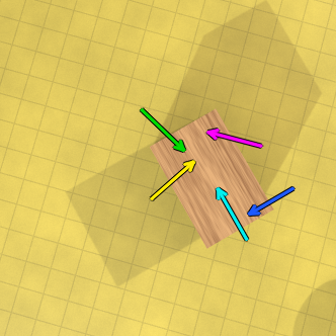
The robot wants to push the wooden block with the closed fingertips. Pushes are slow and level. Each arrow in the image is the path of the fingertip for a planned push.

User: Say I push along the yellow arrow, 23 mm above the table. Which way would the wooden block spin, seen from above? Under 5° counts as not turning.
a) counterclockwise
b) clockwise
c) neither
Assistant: b
